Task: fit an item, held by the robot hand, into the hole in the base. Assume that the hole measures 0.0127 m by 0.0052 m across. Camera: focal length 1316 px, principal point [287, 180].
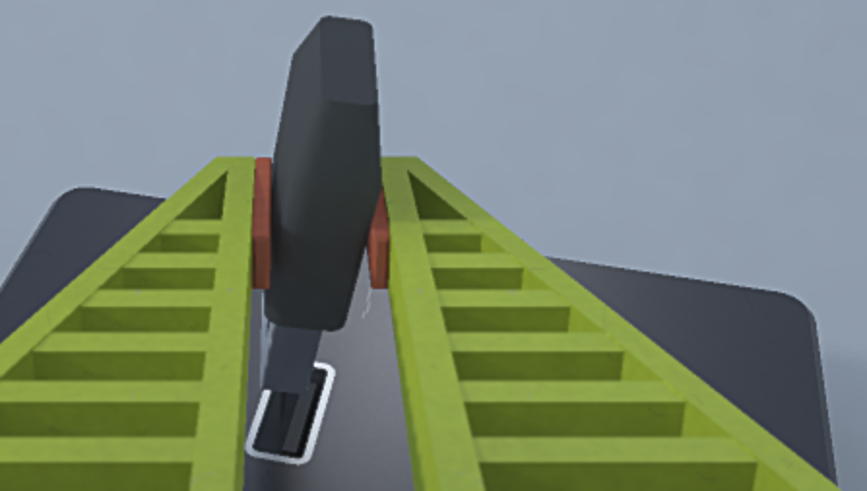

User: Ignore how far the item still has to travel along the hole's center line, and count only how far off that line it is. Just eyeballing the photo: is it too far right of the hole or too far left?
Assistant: It's too far left.
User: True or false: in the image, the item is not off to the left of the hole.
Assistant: False
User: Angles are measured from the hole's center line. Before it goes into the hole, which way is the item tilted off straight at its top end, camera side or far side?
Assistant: Camera side
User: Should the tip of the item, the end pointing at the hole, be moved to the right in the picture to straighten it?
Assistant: Yes
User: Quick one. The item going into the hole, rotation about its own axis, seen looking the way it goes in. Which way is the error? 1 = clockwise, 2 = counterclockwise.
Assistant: 2
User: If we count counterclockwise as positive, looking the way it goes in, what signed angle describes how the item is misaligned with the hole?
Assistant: 13°
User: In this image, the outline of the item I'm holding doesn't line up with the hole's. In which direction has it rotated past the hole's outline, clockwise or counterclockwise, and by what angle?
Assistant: Counterclockwise, 13°.
